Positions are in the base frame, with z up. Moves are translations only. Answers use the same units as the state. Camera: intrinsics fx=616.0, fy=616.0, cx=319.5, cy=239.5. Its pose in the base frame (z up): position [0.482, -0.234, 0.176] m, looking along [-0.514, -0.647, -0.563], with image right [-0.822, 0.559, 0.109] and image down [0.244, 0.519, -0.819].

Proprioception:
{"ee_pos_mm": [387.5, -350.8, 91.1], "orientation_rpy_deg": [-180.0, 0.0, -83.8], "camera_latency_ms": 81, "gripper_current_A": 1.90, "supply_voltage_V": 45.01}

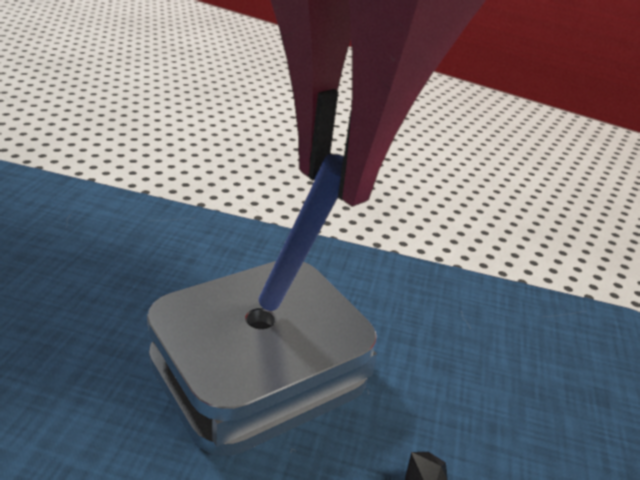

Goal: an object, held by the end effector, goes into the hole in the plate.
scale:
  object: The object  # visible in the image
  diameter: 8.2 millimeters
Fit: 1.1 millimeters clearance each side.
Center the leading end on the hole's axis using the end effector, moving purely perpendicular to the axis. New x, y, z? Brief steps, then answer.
Now at [387.5, -350.8, 91.1]
Move by [3.6, 0.7, 0.0]
x: 387.5 + 3.6 = 391.1
y: -350.8 + 0.7 = -350.1
z: 91.1 + 0.0 = 91.1
So: [391.1, -350.1, 91.1]
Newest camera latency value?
81 ms
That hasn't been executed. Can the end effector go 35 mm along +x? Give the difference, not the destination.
[35.0, 0.0, 0.0]
